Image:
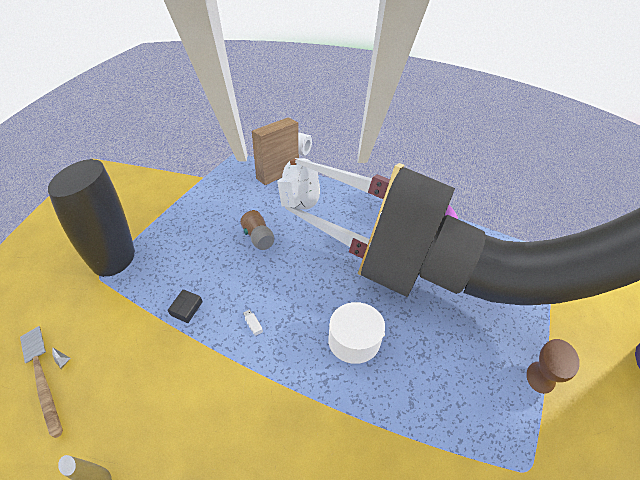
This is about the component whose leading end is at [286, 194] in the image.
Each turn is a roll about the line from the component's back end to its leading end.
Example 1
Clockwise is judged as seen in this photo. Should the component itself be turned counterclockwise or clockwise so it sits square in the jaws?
Clockwise

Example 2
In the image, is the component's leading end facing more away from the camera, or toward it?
Toward

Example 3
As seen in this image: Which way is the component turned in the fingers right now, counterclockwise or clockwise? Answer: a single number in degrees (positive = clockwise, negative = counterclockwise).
-19

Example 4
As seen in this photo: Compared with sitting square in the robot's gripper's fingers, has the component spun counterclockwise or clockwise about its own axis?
Counterclockwise
